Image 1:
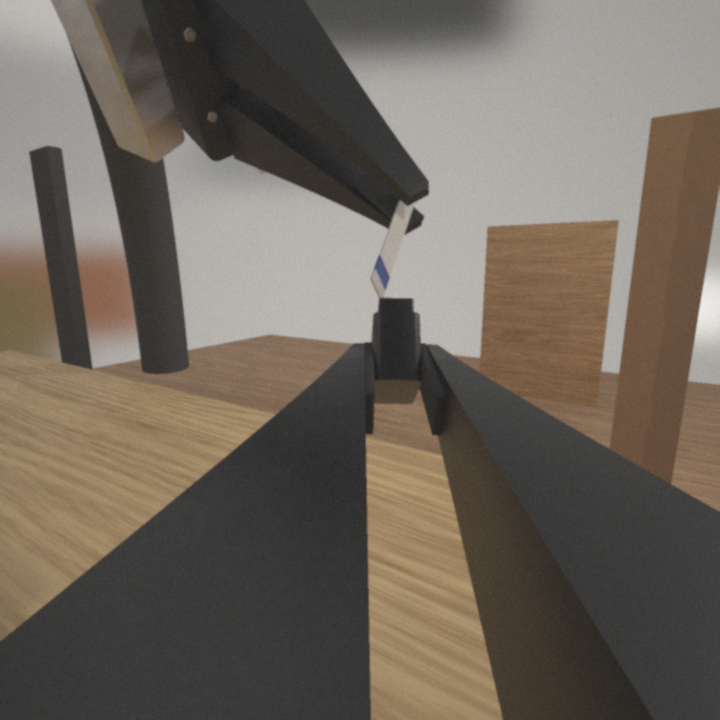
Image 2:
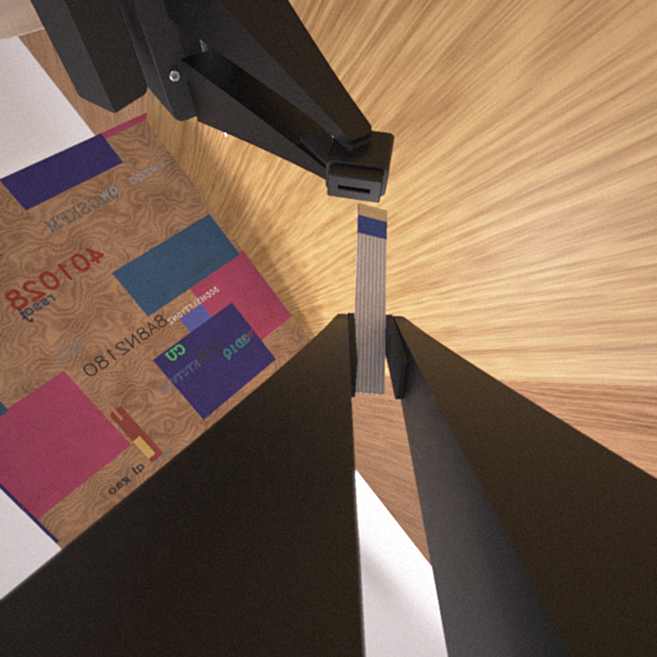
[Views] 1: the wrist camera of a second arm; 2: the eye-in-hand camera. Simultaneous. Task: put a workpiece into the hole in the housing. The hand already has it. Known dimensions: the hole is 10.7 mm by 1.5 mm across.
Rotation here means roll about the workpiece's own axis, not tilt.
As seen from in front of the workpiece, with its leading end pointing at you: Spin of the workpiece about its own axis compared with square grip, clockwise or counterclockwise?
Counterclockwise
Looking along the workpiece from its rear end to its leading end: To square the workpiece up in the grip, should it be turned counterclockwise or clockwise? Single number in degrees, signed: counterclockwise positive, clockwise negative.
22.8
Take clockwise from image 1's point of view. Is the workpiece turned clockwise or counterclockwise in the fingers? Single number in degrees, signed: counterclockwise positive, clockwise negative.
22.8
